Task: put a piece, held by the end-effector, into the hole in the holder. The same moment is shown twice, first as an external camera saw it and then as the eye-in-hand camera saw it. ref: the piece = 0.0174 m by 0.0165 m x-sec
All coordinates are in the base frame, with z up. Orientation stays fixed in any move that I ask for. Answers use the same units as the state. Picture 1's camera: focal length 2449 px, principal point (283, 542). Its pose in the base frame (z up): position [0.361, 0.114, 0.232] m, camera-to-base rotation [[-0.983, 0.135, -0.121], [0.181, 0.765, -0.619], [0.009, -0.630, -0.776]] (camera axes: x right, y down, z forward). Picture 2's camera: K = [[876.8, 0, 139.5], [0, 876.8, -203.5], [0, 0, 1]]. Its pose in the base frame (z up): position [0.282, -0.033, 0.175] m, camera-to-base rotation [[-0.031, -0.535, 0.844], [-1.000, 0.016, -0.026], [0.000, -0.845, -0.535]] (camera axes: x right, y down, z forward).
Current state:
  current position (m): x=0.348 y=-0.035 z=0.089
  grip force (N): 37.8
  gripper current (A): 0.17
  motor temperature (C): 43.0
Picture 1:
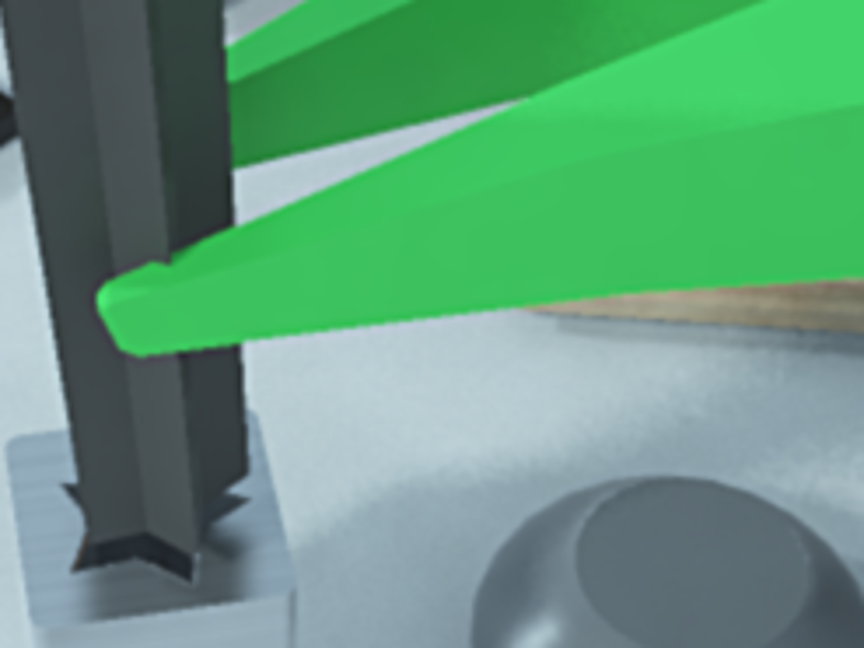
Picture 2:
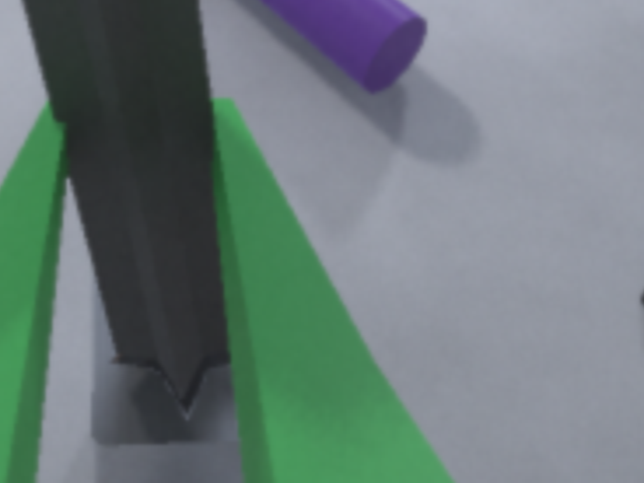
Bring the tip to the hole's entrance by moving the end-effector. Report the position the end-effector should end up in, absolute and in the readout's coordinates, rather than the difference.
x=0.349 y=-0.036 z=0.085

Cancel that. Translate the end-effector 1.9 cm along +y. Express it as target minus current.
x=0.000 y=0.019 z=0.000

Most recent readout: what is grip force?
37.8 N
